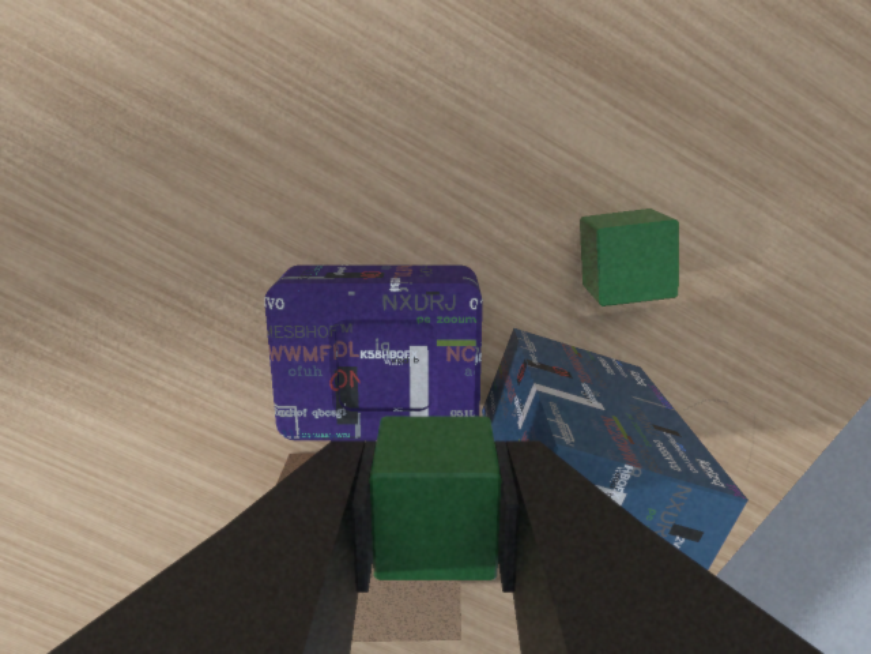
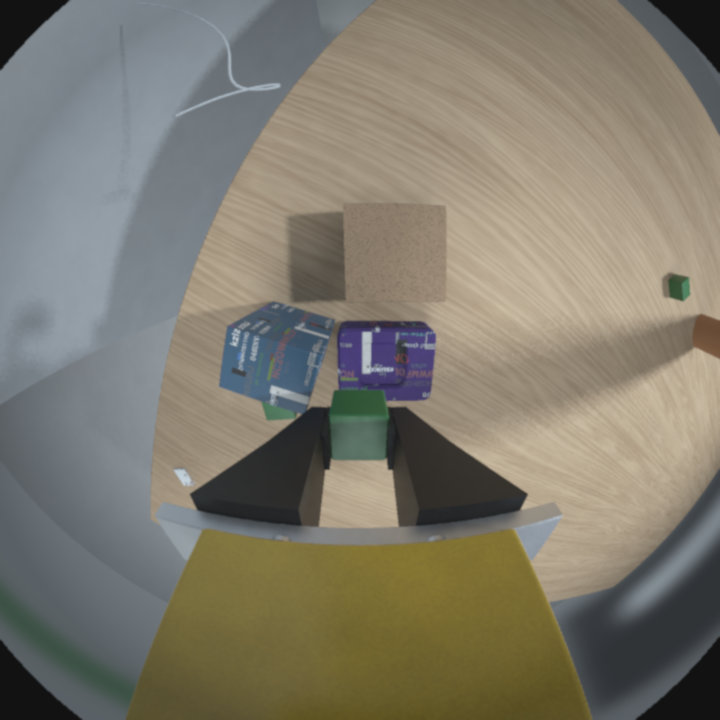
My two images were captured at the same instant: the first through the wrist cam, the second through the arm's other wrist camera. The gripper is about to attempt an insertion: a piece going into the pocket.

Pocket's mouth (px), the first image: (384, 370)
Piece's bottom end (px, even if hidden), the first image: (435, 463)
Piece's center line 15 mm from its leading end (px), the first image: (435, 507)
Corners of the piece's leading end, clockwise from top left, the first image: (382, 417), (488, 417), (485, 507), (385, 507)
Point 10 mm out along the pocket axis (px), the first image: (381, 385)
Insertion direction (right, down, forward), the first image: [0.00, -0.33, 0.95]
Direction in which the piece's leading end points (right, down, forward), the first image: [0.00, -0.33, 0.95]
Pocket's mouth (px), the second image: (382, 366)
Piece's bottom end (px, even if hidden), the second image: (358, 411)
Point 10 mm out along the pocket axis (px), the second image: (384, 372)
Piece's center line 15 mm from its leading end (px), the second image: (358, 430)
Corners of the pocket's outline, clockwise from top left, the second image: (360, 345), (405, 345), (403, 386), (360, 386)
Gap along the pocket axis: 52 mm
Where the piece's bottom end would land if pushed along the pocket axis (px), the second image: (358, 368)
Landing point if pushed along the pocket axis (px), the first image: (435, 366)
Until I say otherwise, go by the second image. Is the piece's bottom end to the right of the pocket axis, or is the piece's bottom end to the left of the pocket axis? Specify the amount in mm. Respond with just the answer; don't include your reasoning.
15 mm left
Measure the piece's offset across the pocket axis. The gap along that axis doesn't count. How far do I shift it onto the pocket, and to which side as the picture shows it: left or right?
15 mm to the right
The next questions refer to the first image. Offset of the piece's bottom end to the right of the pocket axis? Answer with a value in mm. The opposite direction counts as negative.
14
